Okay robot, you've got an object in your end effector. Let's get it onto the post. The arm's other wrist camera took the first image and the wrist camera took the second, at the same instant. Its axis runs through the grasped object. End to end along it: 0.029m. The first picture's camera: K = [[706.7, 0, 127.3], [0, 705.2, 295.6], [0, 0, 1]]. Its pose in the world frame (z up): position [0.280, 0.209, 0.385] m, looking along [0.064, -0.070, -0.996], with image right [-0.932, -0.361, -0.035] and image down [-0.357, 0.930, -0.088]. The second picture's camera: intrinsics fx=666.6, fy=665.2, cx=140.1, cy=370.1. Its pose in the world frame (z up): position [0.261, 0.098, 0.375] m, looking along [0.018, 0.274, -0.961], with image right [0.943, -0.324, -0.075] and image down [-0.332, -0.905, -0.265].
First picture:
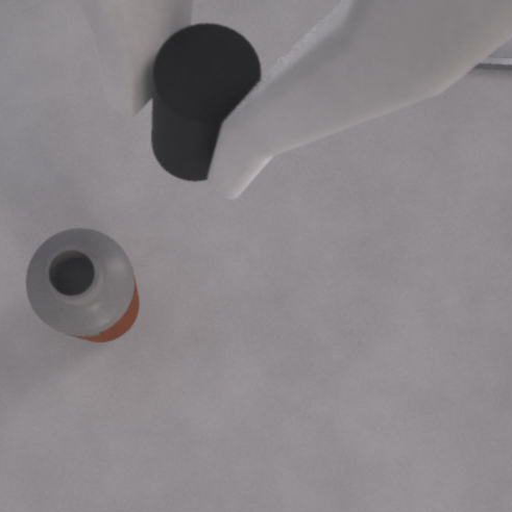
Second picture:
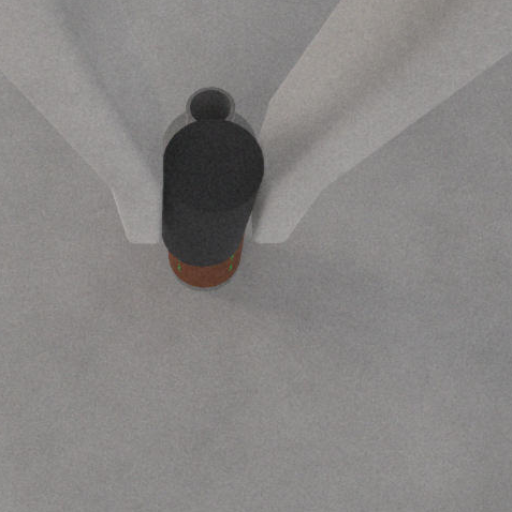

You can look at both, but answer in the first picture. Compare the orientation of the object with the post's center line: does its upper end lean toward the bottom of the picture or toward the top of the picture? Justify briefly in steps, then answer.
Bottom at x=194, y=140
20 mm back along its center line: x=202, y=96
If it were straight, that would be at x=201, y=106
The difference has a component of 10.3 px toward the top of the picture
At about 5.3 px/mm, that's 10.3 / 5.3 = 1.9 mm
Its upper end leans asin(1.9 / 20) = 5° that way, so its bottom points toward the bottom of the picture
Answer: Up

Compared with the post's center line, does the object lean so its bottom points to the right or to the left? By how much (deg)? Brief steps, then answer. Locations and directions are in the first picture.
Bottom at x=194, y=140
20 mm back along its center line: x=202, y=96
If it were straight, that would be at x=201, y=106
The difference has a component of 1.4 px to the right
At about 5.48 px/mm, that's 1.4 / 5.48 = 0.3 mm
Its upper end leans asin(0.3 / 20) = 1° that way, so its bottom points to the left
Answer: 1 deg left

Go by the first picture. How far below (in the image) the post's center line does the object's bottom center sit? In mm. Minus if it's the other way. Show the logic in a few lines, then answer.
Bottom at x=194, y=140, post at x=71, y=273
Gap along the axis ≈ 8.9 mm
Pushed straight on, it lands at x=192, y=152
Its miss has a component of 119.5 px toward the top of the picture
Scale that way ≈ 4.42 px/mm
Offset = 119.5 / 4.42 = 27.0 mm
Answer: -27.0
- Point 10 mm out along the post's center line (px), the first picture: x=66, y=267
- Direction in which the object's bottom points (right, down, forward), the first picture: [0.02, 0.18, 0.98]
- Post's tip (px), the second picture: x=210, y=107
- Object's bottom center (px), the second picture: x=202, y=228
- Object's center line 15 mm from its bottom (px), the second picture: x=207, y=198
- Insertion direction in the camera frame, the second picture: [0.07, 0.26, 0.96]
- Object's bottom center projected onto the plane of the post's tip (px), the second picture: x=201, y=245

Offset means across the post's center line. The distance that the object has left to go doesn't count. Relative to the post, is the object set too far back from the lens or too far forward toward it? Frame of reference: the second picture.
Too far forward toward the lens, 38.1 mm.

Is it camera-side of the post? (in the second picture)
Yes.

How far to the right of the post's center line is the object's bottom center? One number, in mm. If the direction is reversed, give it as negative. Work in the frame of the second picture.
-0.9

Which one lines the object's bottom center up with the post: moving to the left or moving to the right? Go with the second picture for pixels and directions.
Right
